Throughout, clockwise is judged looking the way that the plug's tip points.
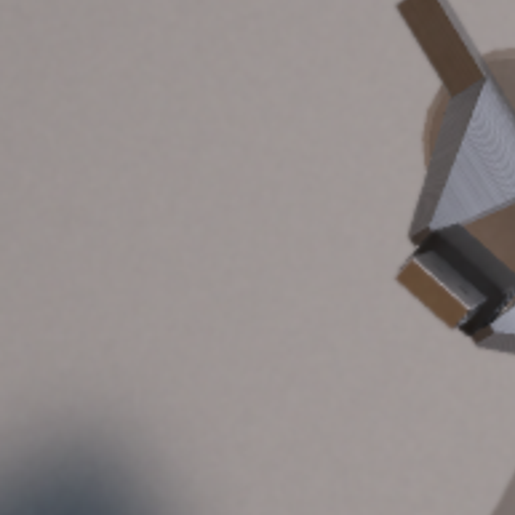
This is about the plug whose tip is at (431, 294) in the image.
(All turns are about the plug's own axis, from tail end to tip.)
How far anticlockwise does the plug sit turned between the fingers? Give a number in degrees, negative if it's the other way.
-17

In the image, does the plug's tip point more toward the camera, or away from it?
Toward

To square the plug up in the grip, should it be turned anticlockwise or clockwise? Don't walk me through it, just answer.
Anticlockwise
